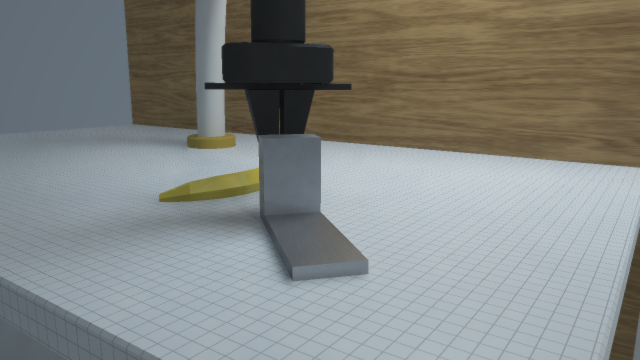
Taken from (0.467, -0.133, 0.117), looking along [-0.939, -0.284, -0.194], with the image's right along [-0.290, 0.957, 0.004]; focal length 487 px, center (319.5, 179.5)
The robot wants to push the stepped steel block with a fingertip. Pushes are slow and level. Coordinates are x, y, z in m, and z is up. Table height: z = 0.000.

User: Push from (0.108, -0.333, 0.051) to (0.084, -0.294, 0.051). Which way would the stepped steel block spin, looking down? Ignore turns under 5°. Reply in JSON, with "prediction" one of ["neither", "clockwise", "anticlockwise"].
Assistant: {"prediction": "clockwise"}
